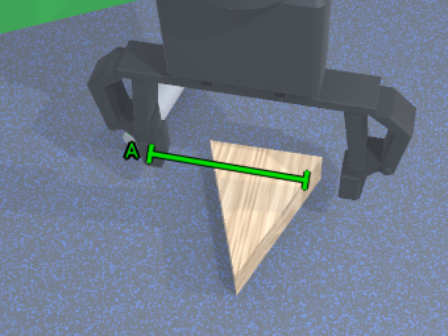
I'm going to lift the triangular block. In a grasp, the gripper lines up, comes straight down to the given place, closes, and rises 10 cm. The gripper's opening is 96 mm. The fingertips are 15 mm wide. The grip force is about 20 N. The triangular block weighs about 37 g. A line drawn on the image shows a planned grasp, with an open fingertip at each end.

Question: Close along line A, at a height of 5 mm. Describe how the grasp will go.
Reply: A finger hits the triangular block on the way in.
